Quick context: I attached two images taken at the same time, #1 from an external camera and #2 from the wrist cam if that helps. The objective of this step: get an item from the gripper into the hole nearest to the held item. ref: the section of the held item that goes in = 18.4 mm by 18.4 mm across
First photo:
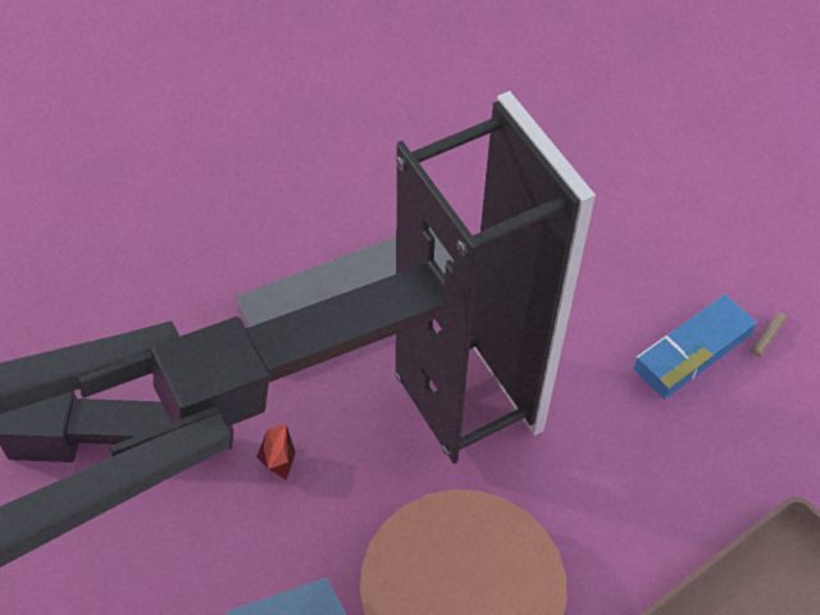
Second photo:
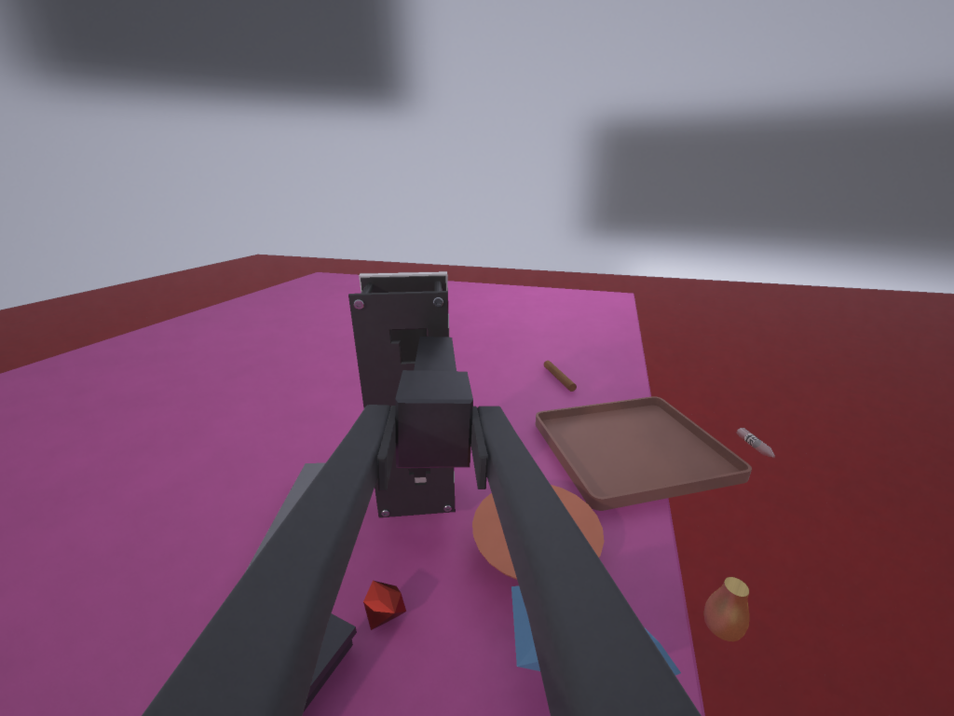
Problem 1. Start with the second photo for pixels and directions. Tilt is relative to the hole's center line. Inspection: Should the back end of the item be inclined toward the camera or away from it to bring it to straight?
The back end should be inclined 7° away from the camera.

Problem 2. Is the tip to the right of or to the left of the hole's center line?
right

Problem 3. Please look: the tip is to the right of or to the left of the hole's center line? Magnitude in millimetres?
right, 15 mm

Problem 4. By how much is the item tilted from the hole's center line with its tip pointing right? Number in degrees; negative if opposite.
1
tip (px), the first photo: (433, 296)
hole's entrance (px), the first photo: (436, 256)
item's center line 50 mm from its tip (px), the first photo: (312, 341)
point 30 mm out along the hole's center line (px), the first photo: (366, 287)
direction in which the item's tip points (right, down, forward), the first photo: [0.87, -0.33, 0.37]
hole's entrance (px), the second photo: (409, 346)
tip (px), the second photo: (435, 352)
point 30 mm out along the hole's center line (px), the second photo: (406, 367)
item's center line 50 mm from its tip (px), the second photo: (435, 381)
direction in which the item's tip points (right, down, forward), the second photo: [-0.10, -0.29, 0.95]
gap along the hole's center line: 10 mm
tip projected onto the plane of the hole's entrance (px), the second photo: (435, 345)
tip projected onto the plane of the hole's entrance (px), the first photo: (457, 285)
